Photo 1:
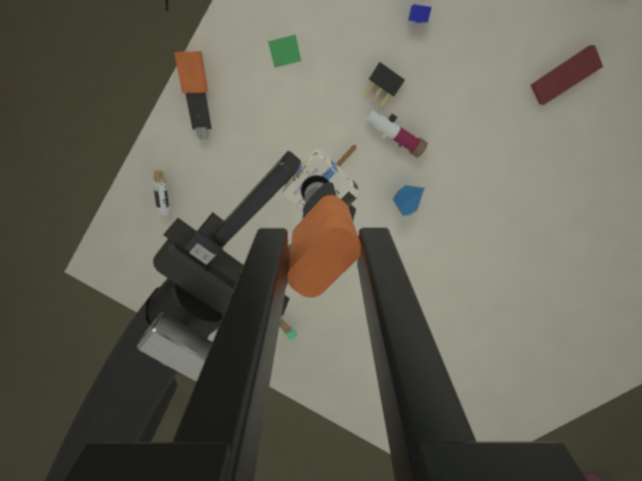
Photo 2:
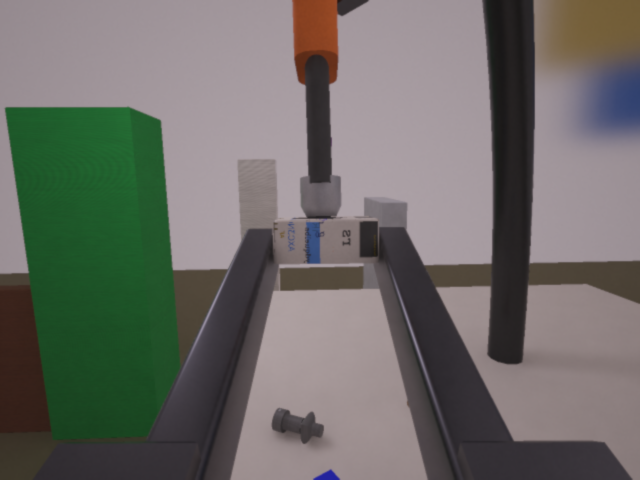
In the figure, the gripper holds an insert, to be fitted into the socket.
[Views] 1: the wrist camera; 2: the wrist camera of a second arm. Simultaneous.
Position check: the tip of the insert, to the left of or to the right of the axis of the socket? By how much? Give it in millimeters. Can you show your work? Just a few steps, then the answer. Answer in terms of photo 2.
Leading end at (321, 216), socket at (317, 218)
Gap along the axis ≈ 0.6 mm
Pushed straight in, it lands at (321, 218)
Its miss has a component of 4.0 px to the right
Scale that way ≈ 2.47 px/mm
Offset = 4.0 / 2.47 = 1.6 mm
Answer: 1.6 mm right
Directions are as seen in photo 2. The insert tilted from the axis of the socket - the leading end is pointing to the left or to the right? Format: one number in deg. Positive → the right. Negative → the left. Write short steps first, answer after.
Leading end at (321, 216)
50 mm back along its center line: (317, 91)
If it were straight, that would be at (319, 88)
The difference has a component of 2.3 px to the left
At about 2.53 px/mm, that's 2.3 / 2.53 = 0.9 mm
Its tail end leans asin(0.9 / 50) = 1° that way, so its leading end points to the right
Answer: 1
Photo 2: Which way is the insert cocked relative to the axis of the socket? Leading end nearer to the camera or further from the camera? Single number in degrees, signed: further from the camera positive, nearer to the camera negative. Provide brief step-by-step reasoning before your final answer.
Leading end at (321, 216)
50 mm back along its center line: (317, 91)
If it were straight, that would be at (319, 88)
The difference has a component of 2.8 px further from the camera
At about 0.78 px/mm, that's 2.8 / 0.78 = 3.6 mm
Its tail end leans asin(3.6 / 50) = 4° that way, so its leading end points nearer to the camera
Answer: -4
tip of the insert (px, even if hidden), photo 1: (317, 193)
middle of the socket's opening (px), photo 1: (316, 190)
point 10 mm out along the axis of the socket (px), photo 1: (316, 195)
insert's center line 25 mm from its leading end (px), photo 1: (318, 204)
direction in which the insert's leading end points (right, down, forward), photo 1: [-0.03, -0.38, 0.93]
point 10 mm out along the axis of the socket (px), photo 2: (317, 193)
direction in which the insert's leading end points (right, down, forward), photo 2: [0.03, 1.00, 0.03]
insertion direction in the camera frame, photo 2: [0.01, 1.00, 0.10]
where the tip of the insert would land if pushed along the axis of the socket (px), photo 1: (317, 193)
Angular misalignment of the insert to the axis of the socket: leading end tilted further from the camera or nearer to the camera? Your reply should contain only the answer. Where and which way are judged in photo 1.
further
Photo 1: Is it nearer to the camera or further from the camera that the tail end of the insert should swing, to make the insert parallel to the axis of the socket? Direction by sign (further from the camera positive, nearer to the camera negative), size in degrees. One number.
4
